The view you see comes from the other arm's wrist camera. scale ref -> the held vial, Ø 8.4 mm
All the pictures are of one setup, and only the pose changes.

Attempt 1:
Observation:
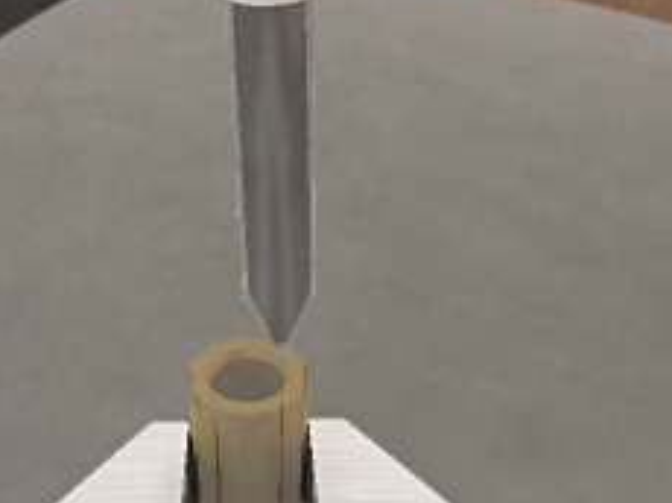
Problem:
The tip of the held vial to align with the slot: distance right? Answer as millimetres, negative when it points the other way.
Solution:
-4.0

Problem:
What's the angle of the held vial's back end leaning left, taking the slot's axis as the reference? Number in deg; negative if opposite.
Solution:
2

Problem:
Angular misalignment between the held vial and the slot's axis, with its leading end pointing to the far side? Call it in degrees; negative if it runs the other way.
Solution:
0

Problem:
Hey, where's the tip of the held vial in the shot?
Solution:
[281, 344]

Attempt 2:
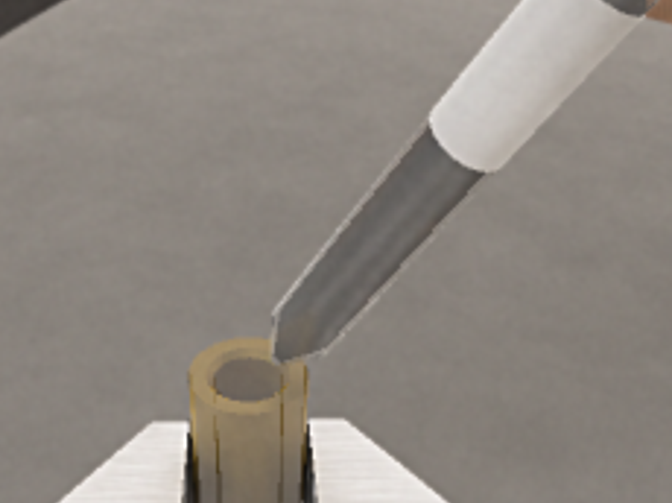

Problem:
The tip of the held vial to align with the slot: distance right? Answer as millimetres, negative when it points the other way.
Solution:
-3.7

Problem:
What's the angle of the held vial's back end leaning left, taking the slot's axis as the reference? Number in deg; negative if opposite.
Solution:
-23

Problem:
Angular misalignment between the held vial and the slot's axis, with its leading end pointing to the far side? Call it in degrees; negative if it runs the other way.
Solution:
19

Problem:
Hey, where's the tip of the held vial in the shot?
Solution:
[277, 358]

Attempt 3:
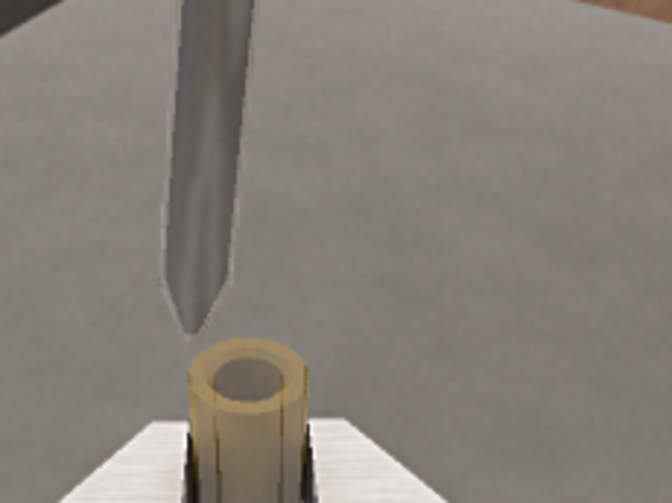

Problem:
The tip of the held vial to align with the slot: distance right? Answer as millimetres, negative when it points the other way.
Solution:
6.8

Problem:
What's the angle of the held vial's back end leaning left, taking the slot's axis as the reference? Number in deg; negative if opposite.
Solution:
-6

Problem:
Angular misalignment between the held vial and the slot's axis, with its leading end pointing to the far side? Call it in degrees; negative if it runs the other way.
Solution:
-6

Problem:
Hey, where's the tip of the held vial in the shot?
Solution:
[190, 336]

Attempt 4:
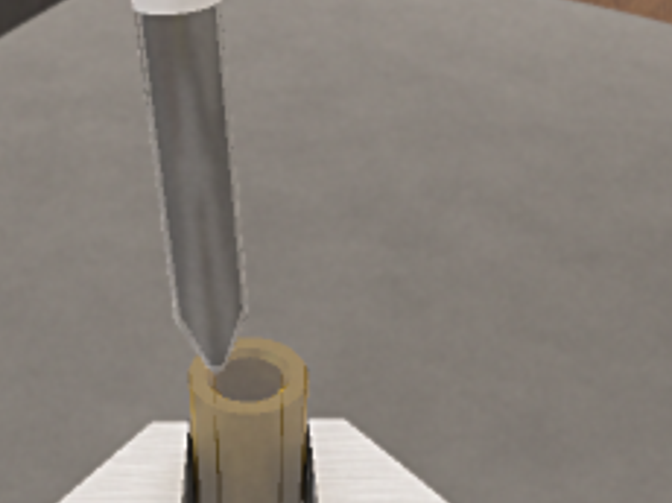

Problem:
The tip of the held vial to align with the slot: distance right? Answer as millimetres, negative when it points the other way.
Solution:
3.8

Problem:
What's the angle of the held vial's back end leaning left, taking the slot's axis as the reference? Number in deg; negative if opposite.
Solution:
3

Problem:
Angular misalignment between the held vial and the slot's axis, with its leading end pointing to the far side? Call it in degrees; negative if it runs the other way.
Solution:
-3

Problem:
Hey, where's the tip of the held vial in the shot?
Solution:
[217, 367]

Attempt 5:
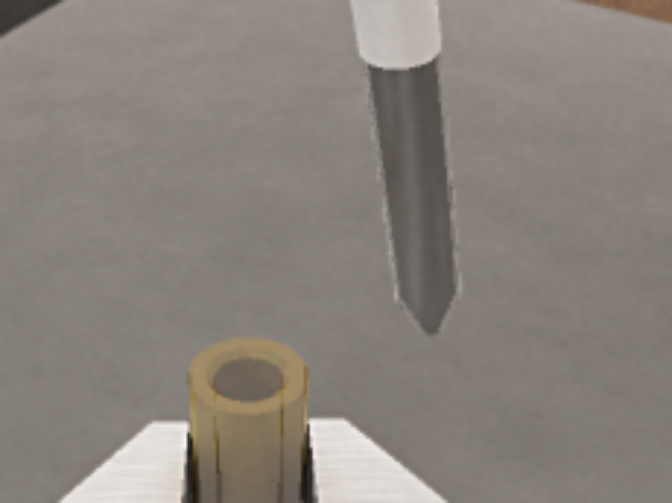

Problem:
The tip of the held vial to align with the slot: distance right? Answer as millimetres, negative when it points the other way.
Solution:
-23.1

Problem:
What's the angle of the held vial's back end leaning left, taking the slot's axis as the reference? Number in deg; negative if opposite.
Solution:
10

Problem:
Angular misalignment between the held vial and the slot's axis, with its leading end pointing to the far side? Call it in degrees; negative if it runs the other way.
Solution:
10

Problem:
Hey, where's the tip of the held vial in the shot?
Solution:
[431, 334]

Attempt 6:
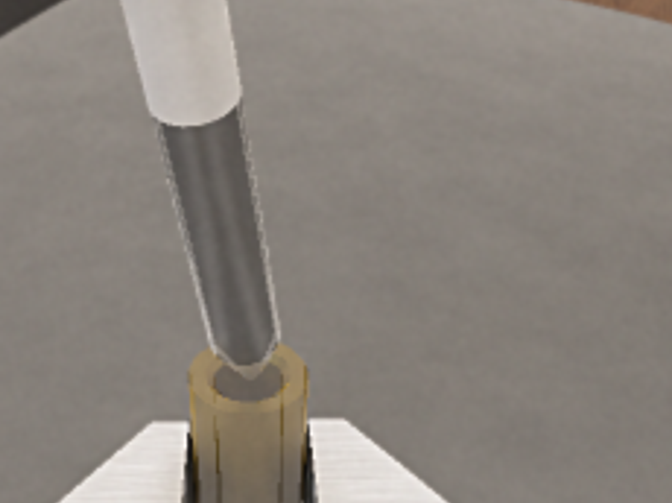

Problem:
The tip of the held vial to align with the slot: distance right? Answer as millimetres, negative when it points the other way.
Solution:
-0.5

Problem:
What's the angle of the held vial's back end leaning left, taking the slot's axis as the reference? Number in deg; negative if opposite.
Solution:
6

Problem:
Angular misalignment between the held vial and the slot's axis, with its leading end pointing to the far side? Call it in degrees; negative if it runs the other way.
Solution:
15

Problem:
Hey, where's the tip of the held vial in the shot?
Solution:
[252, 373]

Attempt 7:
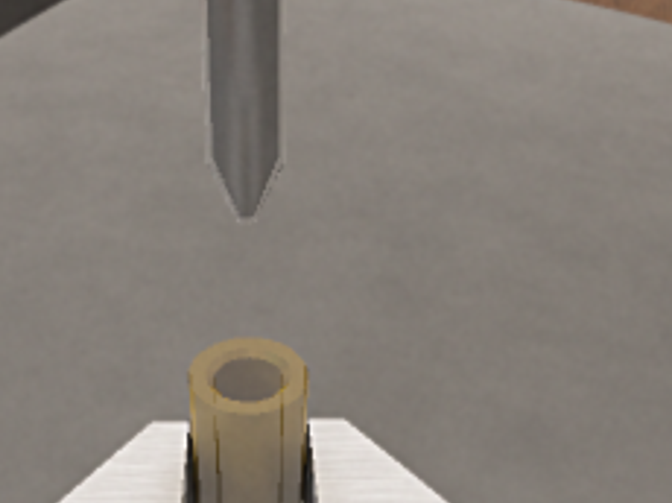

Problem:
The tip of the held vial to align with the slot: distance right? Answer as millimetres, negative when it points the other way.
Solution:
0.0

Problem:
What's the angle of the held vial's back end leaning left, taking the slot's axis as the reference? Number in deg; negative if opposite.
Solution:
0

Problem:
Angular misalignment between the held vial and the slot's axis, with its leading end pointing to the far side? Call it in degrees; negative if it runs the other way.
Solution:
0

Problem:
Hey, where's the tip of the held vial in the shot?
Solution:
[246, 220]

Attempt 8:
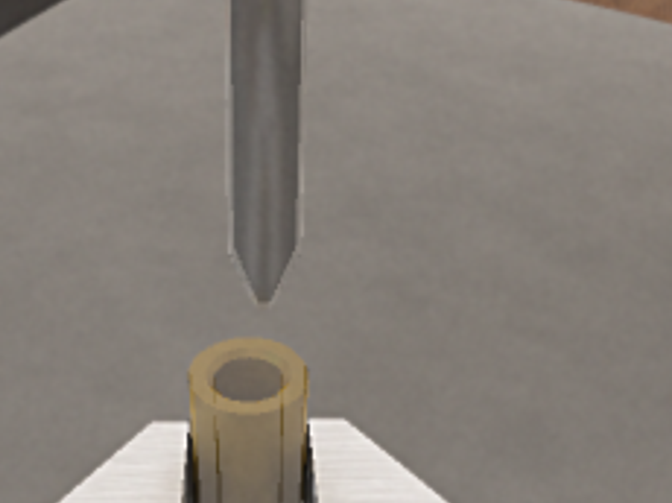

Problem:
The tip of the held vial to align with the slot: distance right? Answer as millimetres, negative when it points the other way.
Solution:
-2.0

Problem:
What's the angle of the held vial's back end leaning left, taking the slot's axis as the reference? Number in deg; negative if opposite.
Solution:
-1

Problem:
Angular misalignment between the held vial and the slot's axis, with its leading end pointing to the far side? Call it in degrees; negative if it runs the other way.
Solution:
-2

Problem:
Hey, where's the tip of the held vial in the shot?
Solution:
[264, 304]
